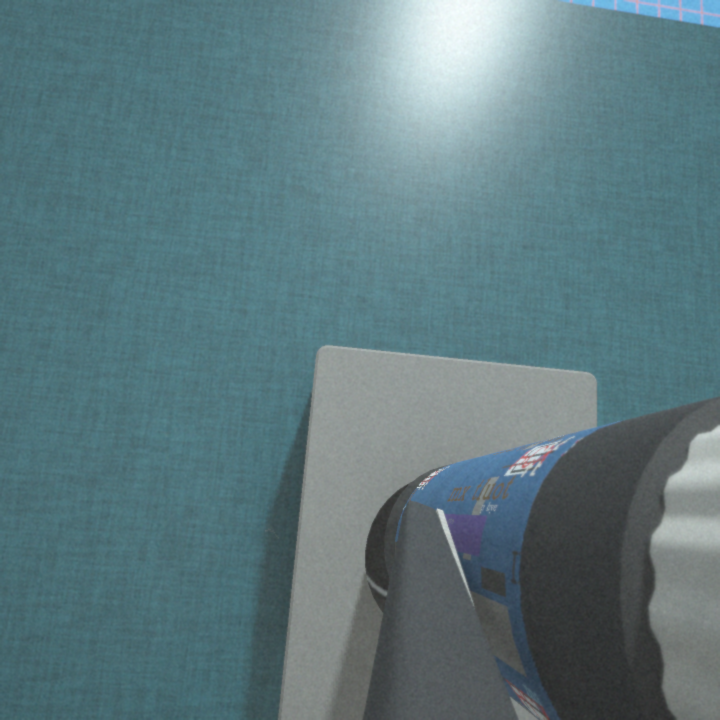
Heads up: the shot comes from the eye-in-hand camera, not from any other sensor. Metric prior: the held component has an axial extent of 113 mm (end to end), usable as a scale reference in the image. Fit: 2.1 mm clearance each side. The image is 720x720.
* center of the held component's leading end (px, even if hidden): [460, 546]
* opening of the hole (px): [444, 557]
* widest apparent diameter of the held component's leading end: 157 px
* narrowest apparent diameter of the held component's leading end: 137 px
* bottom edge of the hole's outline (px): [447, 643]
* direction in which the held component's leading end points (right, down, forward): [-0.17, 0.29, 0.94]

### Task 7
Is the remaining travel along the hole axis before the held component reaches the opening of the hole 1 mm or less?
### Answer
no
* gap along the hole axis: 11.0 mm
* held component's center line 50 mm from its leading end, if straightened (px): [538, 609]
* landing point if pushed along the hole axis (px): [450, 538]
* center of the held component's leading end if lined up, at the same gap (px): [454, 566]

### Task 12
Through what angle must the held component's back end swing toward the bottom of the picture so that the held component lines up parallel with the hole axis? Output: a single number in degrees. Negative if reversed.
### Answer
8.8

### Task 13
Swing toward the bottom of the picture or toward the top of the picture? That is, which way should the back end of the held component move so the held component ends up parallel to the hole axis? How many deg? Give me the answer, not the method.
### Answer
down, 8.8°

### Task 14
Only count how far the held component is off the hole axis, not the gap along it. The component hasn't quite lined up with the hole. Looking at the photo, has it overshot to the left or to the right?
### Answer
It has overshot to the right.

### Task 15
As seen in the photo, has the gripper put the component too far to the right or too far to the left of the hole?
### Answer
It has put it too far to the right.

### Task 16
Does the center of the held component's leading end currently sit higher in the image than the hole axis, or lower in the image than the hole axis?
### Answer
higher

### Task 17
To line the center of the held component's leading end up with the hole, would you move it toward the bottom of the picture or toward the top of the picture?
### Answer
down

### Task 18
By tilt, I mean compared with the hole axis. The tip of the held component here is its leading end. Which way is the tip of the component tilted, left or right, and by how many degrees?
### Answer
Left, 4.7 degrees

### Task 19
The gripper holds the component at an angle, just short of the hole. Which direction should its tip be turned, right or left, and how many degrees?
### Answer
Right, 4.7 degrees
